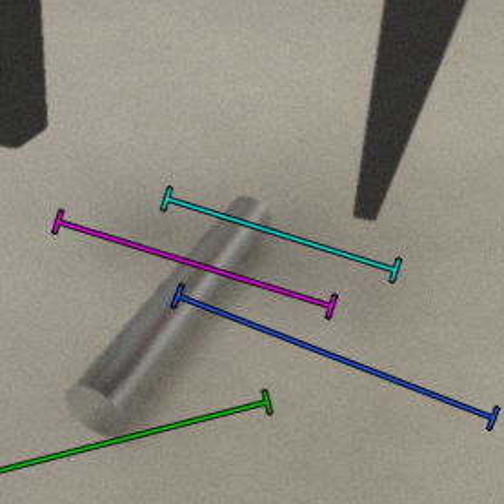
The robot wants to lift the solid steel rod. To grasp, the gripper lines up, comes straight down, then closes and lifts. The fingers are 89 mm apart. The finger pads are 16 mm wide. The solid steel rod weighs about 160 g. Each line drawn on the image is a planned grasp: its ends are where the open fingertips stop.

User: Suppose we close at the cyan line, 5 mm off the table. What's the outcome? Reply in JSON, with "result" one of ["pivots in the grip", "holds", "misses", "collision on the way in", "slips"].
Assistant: {"result": "holds"}
